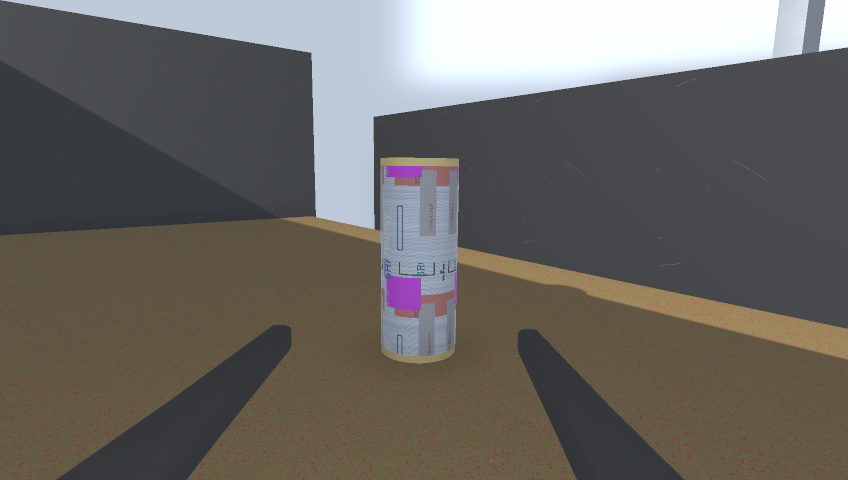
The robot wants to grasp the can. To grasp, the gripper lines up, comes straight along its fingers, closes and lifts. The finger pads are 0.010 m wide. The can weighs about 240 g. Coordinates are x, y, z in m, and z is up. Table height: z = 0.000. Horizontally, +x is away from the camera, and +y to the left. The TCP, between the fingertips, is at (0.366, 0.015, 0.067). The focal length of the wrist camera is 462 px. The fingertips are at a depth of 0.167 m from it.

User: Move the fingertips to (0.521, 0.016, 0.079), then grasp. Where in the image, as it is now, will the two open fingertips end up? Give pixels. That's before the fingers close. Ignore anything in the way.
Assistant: (353, 238) and (472, 240)

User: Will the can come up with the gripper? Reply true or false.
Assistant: true
